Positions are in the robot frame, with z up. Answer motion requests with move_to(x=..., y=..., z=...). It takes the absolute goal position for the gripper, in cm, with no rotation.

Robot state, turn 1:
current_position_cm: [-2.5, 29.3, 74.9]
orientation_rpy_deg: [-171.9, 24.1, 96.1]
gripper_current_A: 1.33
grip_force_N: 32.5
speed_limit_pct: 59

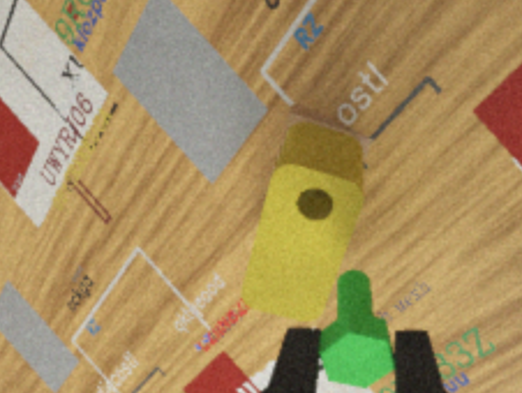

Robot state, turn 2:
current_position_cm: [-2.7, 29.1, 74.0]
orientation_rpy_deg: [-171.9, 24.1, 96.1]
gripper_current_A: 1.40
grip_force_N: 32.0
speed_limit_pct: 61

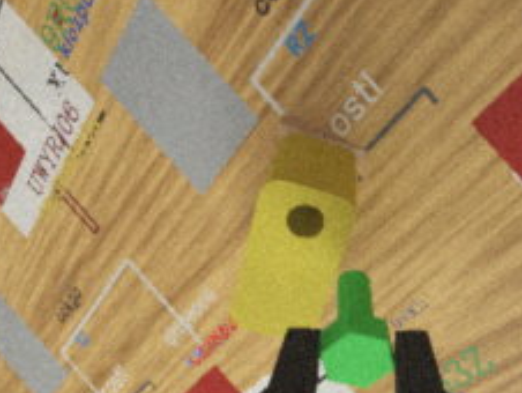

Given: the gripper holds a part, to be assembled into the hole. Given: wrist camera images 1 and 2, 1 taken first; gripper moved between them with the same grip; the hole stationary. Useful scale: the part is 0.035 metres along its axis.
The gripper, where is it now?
[-2.7, 29.1, 74.0]
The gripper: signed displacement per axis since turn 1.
[-0.2, -0.2, -0.9]
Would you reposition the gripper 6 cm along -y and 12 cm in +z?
move_to(x=-2.7, y=23.1, z=86.0)
